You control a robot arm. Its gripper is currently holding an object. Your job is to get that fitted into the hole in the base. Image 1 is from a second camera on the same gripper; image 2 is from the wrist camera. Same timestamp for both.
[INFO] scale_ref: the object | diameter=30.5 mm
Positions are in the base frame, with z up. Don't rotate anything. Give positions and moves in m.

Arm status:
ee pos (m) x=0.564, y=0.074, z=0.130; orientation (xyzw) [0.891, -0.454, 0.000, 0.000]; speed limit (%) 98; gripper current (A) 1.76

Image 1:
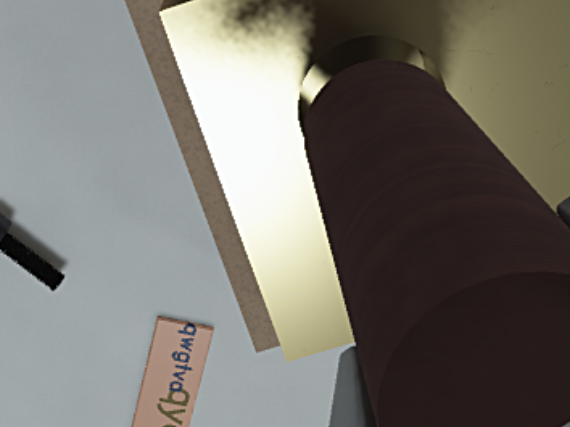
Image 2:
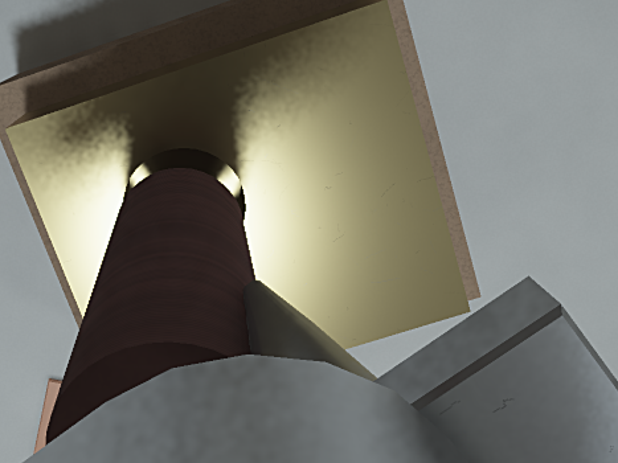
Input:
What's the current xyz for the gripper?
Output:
x=0.564, y=0.074, z=0.130

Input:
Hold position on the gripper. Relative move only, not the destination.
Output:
x=0.000, y=0.000, z=0.000
